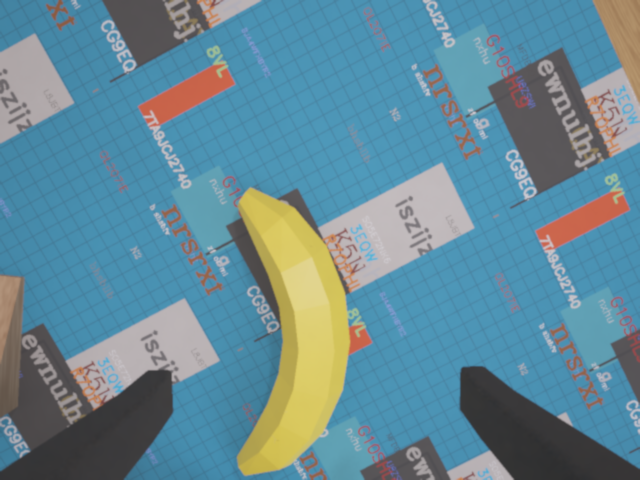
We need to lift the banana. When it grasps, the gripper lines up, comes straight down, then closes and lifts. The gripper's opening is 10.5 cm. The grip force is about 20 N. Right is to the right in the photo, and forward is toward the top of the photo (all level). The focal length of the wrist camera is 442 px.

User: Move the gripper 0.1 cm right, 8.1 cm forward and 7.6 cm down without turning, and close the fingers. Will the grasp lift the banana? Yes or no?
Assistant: No

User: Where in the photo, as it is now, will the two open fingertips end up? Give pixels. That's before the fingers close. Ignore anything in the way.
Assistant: [216, 179] and [417, 178]

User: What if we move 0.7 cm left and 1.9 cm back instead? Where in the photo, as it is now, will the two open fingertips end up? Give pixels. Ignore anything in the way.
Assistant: [154, 443] and [439, 439]

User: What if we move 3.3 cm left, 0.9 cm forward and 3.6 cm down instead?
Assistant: [122, 337] and [359, 335]

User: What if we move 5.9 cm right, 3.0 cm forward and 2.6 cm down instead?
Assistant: [332, 295] and [580, 292]
